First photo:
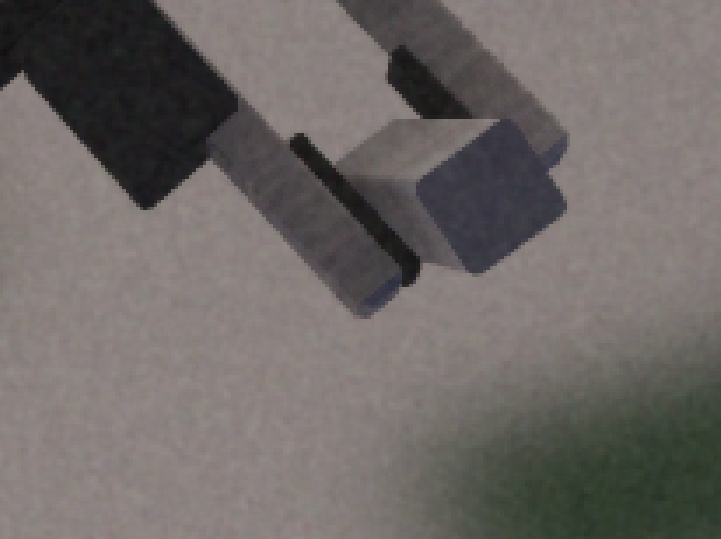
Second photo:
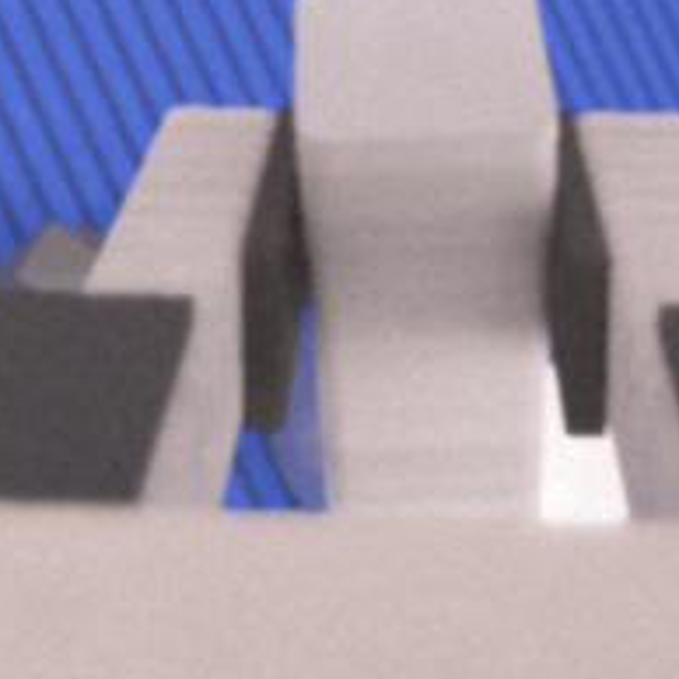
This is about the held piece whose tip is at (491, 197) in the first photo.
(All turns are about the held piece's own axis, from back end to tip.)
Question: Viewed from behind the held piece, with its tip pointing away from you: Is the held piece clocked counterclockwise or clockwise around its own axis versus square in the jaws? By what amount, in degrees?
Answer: Counterclockwise, 4 deg
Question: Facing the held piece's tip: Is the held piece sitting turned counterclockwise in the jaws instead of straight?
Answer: No
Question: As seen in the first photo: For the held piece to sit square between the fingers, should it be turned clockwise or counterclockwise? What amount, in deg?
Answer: Counterclockwise, 4 deg
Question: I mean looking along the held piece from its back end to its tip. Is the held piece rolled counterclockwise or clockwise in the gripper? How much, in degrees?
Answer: Counterclockwise, 4 deg
